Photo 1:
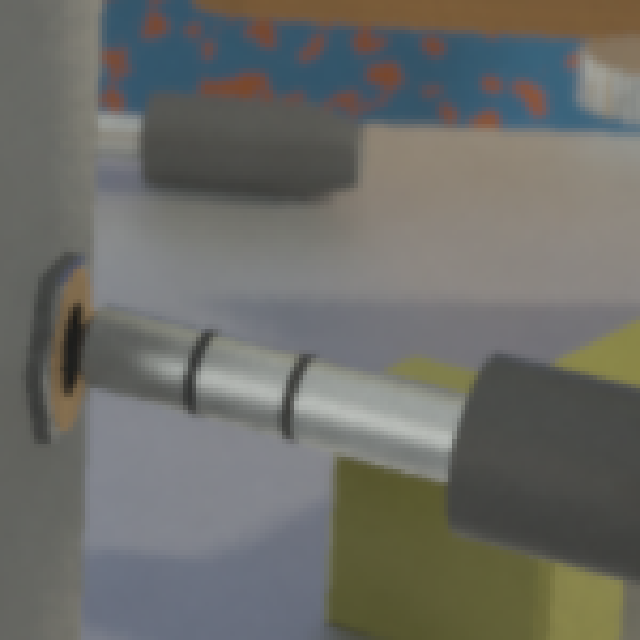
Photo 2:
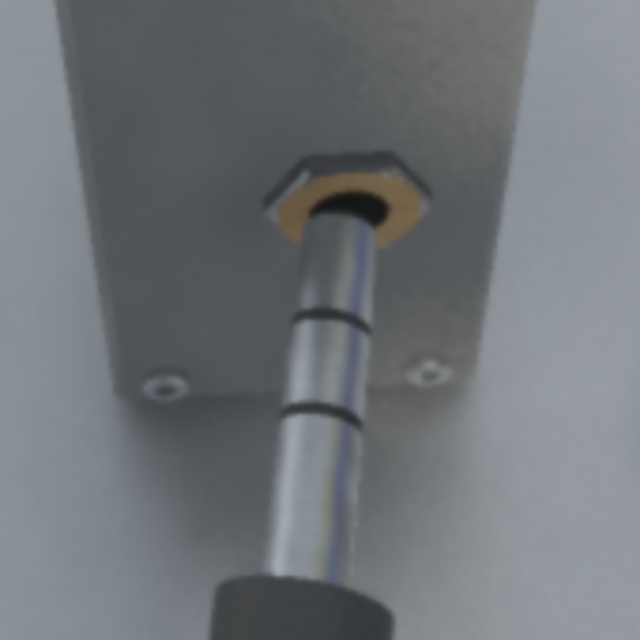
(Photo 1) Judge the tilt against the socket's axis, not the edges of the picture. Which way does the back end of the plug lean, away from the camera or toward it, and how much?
Toward the camera, 9 degrees.
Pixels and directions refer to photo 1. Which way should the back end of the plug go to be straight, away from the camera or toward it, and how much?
Away from the camera, 9 degrees.
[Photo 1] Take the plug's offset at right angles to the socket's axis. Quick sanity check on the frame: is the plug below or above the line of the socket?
Above
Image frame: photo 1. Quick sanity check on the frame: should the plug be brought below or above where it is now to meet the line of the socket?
Below
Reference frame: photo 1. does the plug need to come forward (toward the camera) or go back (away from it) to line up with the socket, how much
back, 1.2 mm
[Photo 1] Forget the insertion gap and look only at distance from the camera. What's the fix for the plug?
Move it away from the camera.
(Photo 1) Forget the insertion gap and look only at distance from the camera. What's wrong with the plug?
Too close to the camera.
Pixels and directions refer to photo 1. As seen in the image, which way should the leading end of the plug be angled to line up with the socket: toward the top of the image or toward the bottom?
bottom
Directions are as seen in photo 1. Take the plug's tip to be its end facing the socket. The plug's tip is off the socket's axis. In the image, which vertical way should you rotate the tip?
Down
